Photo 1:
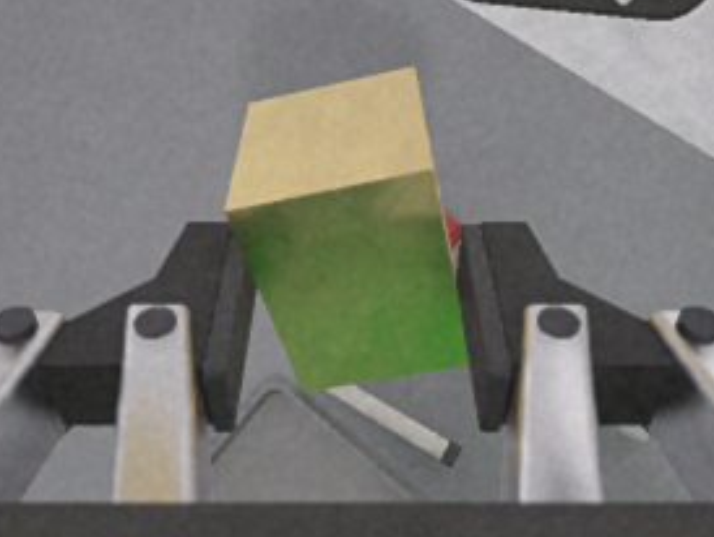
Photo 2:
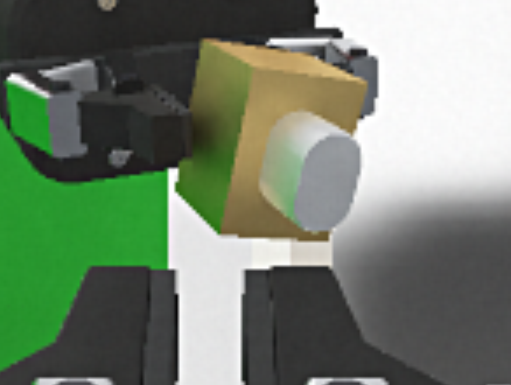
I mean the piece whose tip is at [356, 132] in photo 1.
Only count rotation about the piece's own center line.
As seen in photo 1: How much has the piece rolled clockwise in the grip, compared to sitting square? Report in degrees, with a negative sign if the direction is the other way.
-13
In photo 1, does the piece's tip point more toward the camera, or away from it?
away
